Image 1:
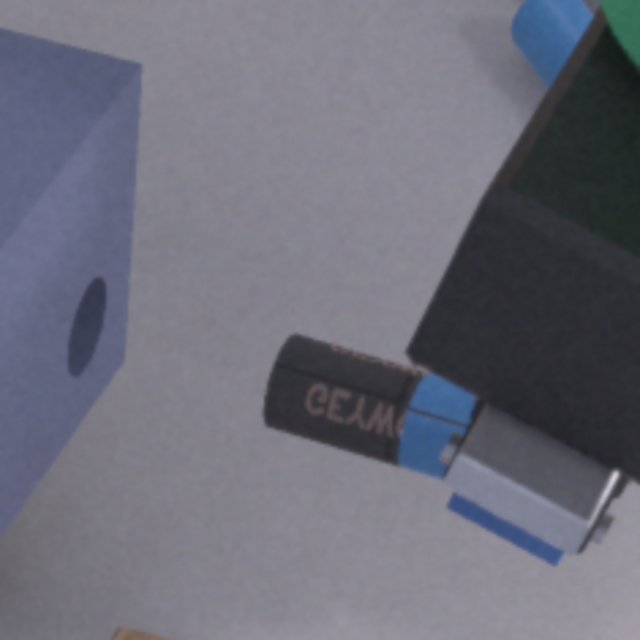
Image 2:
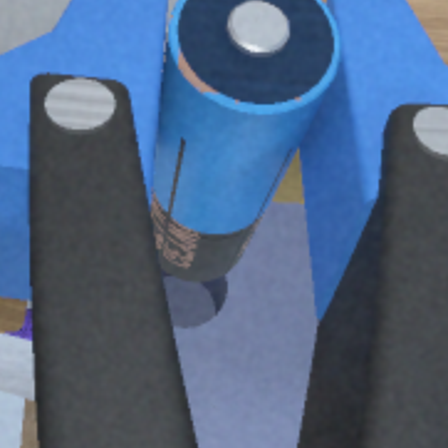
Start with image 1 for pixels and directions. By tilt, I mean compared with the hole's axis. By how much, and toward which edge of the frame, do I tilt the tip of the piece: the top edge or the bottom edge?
2° toward the bottom edge
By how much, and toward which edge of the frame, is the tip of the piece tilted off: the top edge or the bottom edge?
2° toward the top edge
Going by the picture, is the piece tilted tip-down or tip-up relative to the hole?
tip-up
